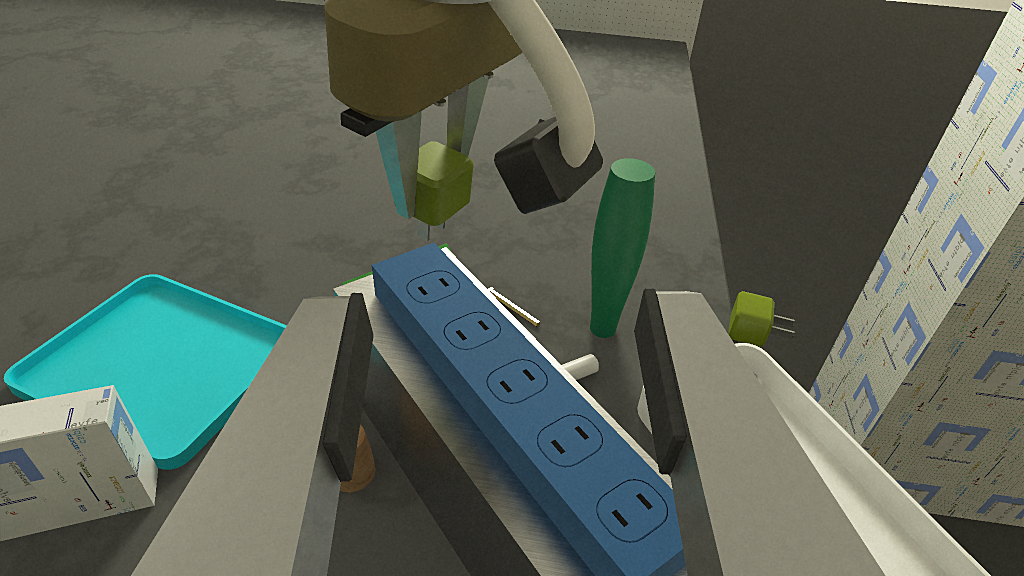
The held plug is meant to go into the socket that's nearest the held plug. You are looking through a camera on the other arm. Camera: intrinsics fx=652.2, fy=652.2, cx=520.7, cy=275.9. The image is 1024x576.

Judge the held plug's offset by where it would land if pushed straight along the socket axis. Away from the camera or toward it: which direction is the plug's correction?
Toward the camera.
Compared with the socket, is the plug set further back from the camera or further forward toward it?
Further back
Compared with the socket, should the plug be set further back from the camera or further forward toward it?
Further forward
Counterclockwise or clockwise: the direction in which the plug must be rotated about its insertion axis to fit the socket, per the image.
clockwise
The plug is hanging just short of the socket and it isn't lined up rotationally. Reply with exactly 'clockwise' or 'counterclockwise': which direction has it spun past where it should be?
counterclockwise
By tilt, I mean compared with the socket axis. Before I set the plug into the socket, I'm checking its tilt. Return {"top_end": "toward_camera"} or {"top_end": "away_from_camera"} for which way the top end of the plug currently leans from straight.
{"top_end": "toward_camera"}
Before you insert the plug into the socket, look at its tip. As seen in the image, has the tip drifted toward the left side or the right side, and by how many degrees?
The left side, 4 degrees
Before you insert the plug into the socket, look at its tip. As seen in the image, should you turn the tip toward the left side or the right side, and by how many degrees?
The right side, 4 degrees
